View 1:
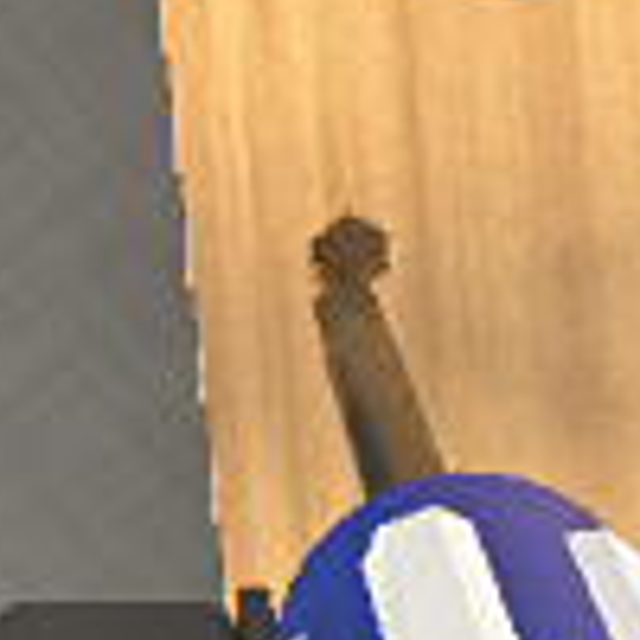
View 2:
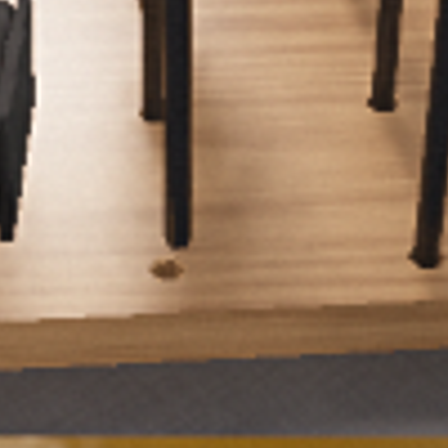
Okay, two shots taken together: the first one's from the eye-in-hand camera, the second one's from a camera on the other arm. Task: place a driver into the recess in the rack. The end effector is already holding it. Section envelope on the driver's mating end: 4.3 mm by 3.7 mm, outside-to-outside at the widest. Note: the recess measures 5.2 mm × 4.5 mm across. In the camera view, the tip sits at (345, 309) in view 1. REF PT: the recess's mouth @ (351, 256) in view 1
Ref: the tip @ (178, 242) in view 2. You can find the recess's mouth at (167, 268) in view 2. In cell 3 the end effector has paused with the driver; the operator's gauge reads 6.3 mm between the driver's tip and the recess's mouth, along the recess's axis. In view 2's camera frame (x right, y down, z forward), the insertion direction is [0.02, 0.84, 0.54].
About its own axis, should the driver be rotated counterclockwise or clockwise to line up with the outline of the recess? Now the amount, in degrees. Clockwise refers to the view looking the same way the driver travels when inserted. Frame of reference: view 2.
clockwise, 8°
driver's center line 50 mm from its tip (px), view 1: (437, 577)
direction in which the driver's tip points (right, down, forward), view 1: [0.01, -0.32, 0.95]
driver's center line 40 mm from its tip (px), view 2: (176, 27)
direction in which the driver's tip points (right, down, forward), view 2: [0.02, 0.84, 0.54]
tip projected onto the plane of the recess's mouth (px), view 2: (178, 272)
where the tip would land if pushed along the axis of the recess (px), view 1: (336, 284)

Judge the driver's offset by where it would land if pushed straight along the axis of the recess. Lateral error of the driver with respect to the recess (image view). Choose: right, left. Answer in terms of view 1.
Left

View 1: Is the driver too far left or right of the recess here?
left
